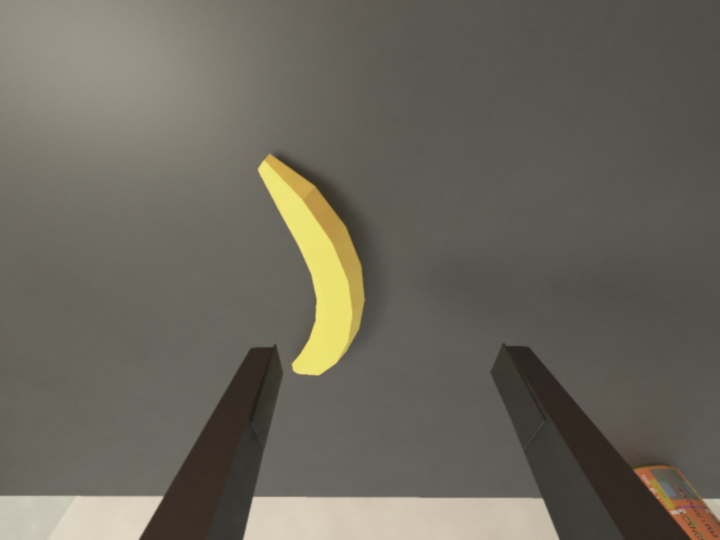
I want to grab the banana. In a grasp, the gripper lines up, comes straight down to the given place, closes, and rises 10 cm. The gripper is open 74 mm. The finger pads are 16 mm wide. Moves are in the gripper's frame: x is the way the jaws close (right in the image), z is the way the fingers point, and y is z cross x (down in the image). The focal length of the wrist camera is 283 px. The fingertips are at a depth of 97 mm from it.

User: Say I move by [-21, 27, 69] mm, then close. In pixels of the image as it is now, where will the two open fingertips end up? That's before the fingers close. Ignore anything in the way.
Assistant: [277, 292] and [402, 291]

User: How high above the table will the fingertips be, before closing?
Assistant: 6 mm

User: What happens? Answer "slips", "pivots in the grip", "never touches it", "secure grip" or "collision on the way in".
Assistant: secure grip

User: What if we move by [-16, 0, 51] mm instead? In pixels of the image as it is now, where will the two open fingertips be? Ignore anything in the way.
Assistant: [270, 272] and [421, 272]

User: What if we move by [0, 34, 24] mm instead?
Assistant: [302, 362] and [456, 362]
